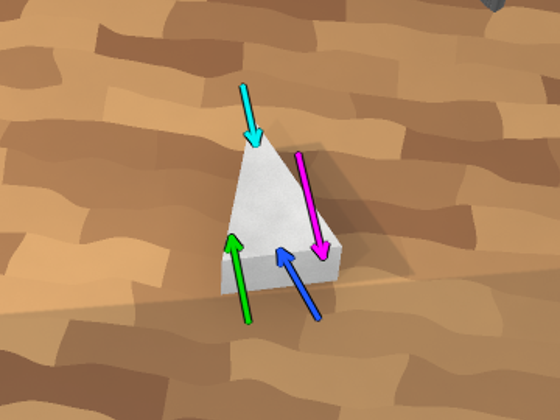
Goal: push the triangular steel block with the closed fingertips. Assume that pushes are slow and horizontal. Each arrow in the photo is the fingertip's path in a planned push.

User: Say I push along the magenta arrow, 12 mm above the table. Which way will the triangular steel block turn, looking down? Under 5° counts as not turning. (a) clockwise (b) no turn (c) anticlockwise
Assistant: a
